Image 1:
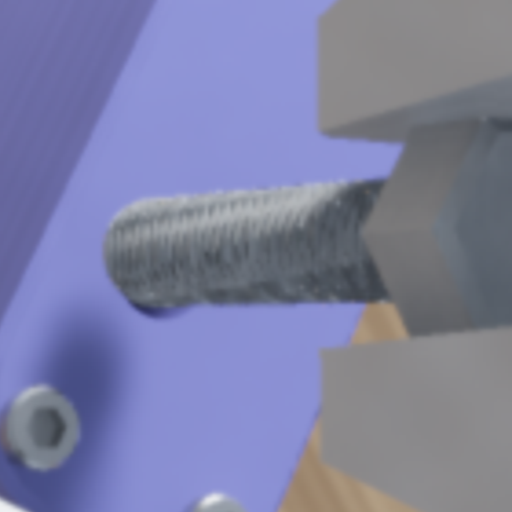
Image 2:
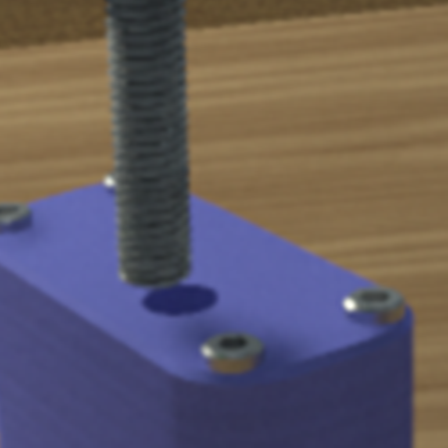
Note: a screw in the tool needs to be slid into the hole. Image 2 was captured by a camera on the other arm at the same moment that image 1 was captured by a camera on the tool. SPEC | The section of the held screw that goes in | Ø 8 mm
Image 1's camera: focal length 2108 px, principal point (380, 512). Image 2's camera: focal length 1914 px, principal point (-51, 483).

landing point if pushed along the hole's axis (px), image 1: (115, 258)
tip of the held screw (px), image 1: (147, 253)
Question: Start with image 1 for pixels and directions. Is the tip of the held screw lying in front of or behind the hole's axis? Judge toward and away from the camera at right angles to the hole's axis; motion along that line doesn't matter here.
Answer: in front
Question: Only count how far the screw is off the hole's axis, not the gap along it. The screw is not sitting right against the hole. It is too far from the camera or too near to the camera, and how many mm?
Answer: Too near to the camera, by 4.0 mm.
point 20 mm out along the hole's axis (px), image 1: (313, 242)
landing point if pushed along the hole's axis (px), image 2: (158, 313)
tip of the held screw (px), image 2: (155, 273)
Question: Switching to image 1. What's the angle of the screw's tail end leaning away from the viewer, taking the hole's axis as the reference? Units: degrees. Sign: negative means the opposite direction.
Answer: -3
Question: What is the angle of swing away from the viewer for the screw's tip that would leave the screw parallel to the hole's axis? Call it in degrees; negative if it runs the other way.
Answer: -3
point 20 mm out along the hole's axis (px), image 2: (168, 123)
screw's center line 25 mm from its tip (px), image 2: (146, 47)
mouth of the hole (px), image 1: (161, 265)
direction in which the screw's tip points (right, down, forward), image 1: [-0.57, -0.07, 0.82]
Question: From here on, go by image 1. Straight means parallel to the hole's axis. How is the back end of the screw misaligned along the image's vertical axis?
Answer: Tilted down
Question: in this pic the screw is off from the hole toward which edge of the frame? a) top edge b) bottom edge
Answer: a
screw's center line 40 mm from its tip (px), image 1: (477, 235)
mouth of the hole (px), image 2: (180, 299)
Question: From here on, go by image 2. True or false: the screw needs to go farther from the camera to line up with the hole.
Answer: True
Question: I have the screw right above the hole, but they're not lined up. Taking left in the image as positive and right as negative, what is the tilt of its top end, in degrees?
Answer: -2°
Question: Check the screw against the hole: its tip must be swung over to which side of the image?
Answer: Right
